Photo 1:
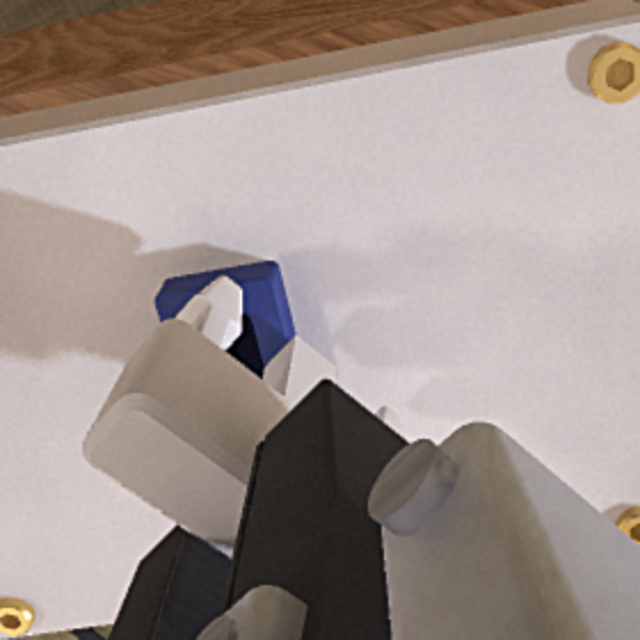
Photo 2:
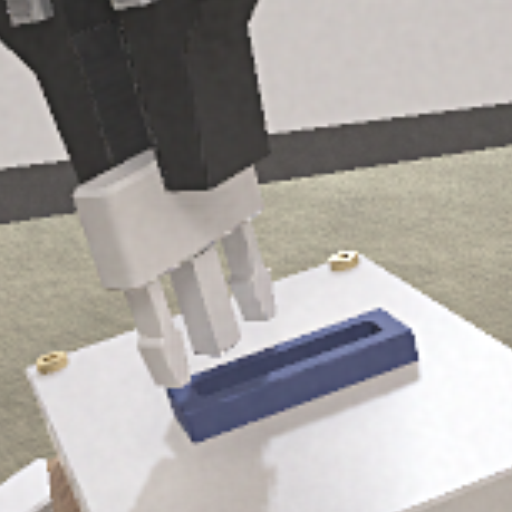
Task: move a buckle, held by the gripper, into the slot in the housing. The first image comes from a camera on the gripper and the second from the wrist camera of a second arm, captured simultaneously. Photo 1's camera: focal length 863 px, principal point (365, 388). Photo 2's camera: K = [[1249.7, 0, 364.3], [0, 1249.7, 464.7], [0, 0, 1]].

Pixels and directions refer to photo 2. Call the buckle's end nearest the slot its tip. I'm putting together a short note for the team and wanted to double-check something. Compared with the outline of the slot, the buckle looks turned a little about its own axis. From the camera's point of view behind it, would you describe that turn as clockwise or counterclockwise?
Counterclockwise
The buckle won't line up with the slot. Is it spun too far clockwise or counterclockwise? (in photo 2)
It's spun 37° too far counterclockwise.
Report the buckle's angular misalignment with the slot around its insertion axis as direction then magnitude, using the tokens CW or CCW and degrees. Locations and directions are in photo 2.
CCW 37
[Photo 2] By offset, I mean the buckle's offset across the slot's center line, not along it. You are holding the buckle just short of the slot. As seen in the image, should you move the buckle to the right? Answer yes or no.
Yes
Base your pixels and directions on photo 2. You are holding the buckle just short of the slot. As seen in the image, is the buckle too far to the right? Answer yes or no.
No
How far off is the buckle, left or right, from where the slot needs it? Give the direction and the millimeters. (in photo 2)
11.1 mm left
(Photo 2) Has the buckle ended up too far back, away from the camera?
Yes
